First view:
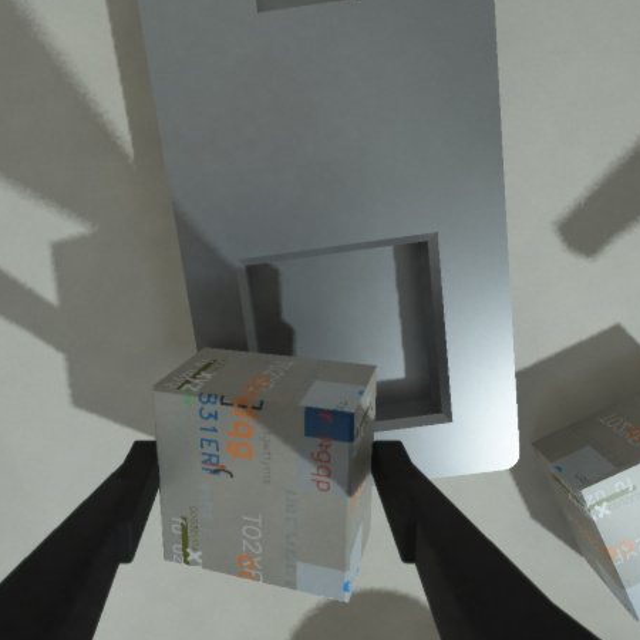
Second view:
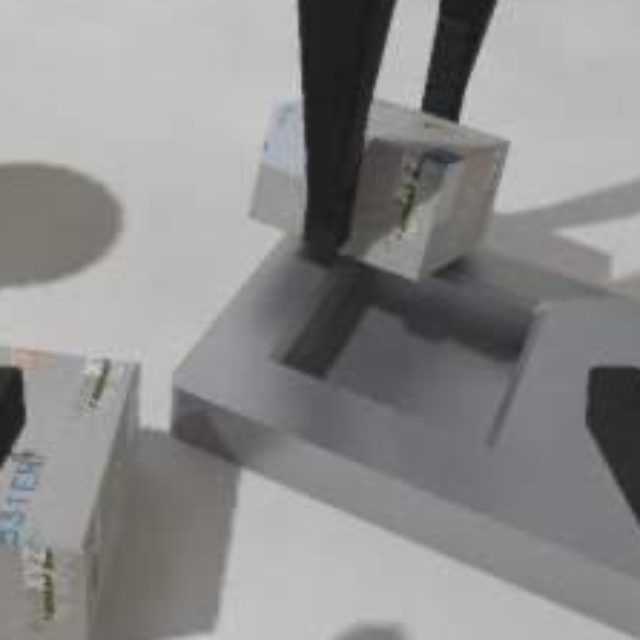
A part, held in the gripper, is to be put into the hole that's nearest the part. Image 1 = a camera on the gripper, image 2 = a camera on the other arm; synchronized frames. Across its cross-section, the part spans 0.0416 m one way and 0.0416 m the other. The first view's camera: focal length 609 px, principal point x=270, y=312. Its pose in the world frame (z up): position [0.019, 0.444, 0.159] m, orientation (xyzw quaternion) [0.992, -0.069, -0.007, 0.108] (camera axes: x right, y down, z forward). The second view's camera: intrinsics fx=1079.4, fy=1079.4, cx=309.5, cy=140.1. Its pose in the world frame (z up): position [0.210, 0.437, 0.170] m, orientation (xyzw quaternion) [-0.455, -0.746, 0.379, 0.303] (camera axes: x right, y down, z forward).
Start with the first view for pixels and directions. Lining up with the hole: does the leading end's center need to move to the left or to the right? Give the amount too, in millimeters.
right, 19.0 mm
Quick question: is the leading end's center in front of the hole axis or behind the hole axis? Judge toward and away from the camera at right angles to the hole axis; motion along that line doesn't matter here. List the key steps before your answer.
The first view: leading end at x=287, y=436, hole at x=347, y=343
The second view: leading end at x=369, y=232, hole at x=415, y=330
Let g be the gap along the axis, d the offset away from the first view's camera, and s the offset to the right in the first view
s ≈ -19.0 mm
In the first view it looks 14.4 mm out along the axis: 0.29 g + 0.93 d + 0.21 s = 14.4
In the second view it looks 19.4 mm out along the axis: 0.76 g + 0.07 d - 0.65 s = 19.4
Solving: g = 7.7 mm, d = 17.4 mm
Final answer: behind
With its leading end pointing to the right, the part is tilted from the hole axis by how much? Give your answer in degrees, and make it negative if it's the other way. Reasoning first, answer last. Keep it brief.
Leading end at x=287, y=436
20 mm back along its center line: x=260, y=478
If it were straight, that would be at x=290, y=475
The difference has a component of 31.0 px to the left
At about 4.73 px/mm, that's 31.0 / 4.73 = 6.6 mm
Its tail end leans asin(6.6 / 20) = 19° that way, so its leading end points to the right
Final answer: 19
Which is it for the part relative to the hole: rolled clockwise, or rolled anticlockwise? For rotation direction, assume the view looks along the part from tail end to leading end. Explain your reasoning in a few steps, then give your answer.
Across its leading end, its midline runs from x=211, y=425 to x=371, y=448
Matched to the hole, that would run from x=212, y=435 to x=370, y=437
So it's rolled about 8° clockwise
Final answer: clockwise
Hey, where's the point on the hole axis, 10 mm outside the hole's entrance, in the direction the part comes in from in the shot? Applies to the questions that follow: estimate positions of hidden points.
x=352, y=355
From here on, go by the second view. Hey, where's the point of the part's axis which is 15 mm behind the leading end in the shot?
x=384, y=171
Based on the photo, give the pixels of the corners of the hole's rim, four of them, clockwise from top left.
x=358, y=243, x=539, y=306, x=486, y=437, x=279, y=356
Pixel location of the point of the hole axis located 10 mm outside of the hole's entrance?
x=423, y=295
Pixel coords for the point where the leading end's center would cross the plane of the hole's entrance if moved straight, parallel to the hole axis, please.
x=364, y=258
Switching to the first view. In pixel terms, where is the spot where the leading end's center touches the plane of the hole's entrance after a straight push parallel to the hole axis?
x=287, y=423
